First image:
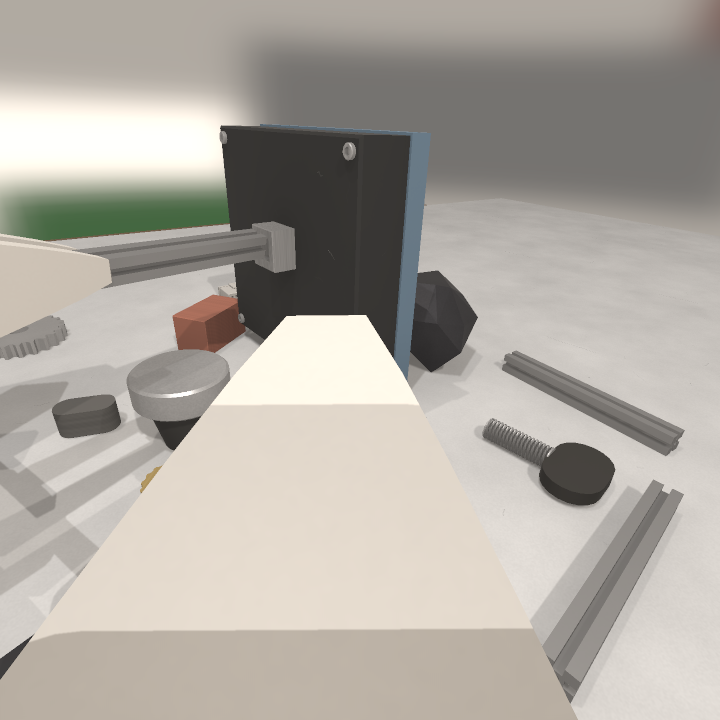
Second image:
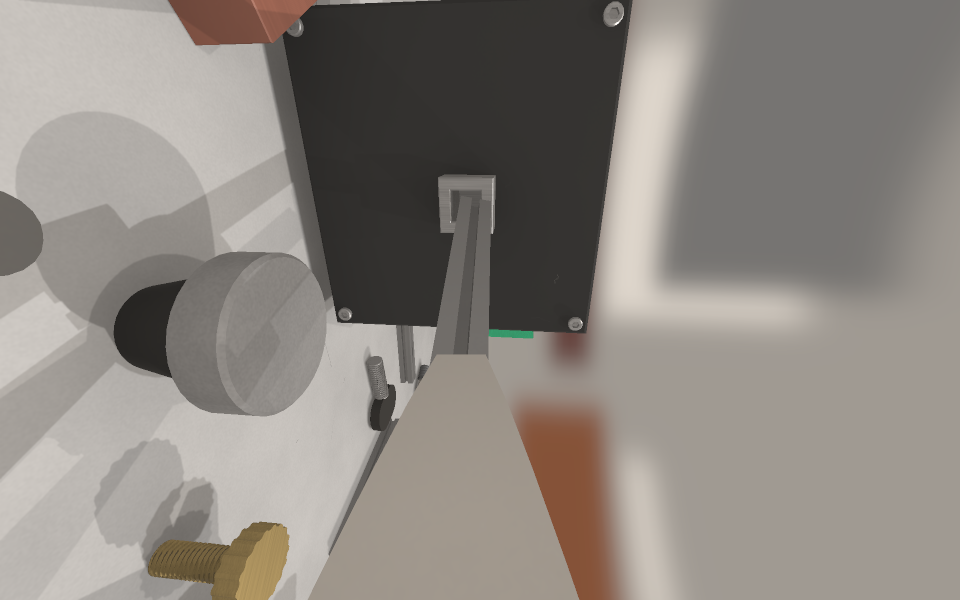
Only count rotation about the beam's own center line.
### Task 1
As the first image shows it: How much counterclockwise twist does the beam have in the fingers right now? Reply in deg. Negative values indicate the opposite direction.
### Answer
-11
